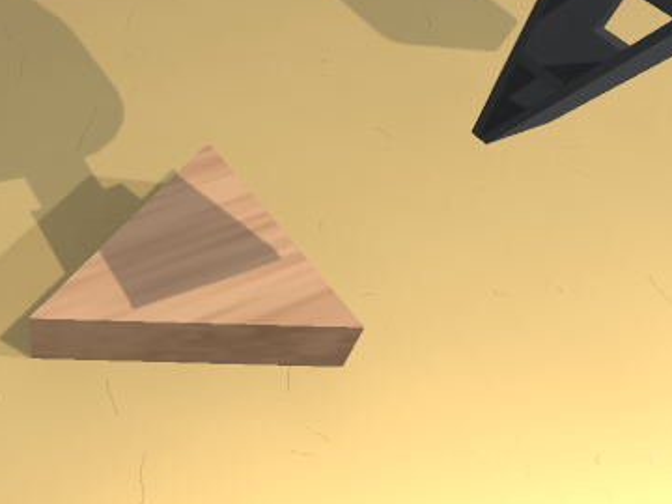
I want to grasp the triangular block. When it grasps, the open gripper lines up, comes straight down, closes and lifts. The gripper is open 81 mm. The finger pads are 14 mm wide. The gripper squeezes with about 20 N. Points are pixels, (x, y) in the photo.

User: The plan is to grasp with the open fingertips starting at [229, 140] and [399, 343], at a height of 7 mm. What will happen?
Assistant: The fingers miss it, and close on air.
